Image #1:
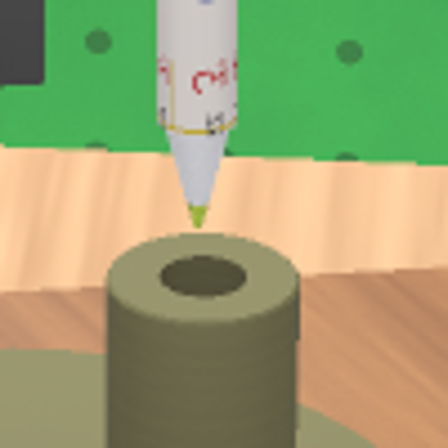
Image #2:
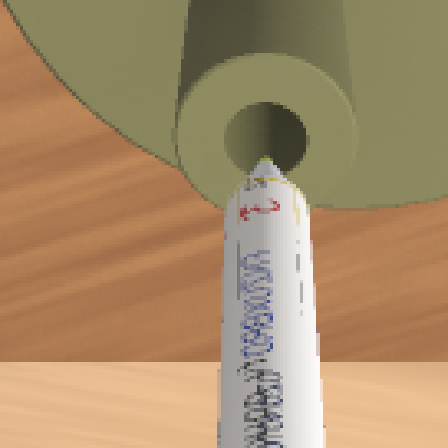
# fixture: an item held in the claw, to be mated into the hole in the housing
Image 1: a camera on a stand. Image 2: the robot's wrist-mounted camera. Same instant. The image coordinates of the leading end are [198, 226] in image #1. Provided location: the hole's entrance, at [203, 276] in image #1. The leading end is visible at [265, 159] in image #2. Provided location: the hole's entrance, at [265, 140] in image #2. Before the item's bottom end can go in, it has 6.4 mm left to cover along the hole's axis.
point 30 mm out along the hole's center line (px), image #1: [207, 36]
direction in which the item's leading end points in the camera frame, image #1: [0.03, 0.88, 0.47]
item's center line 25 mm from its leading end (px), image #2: [267, 267]
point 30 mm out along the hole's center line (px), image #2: [265, 269]
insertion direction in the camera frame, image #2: [-0.07, -0.54, 0.84]
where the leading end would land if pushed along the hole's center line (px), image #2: [265, 135]
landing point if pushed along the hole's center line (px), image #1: [197, 276]
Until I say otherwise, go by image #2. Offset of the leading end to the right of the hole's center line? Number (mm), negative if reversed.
0.0
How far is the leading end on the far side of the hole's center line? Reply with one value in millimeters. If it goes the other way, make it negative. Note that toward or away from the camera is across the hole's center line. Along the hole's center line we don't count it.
-0.7
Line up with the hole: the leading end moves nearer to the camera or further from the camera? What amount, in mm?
0.7 mm further
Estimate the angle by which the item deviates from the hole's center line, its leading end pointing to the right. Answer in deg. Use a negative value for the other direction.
-1
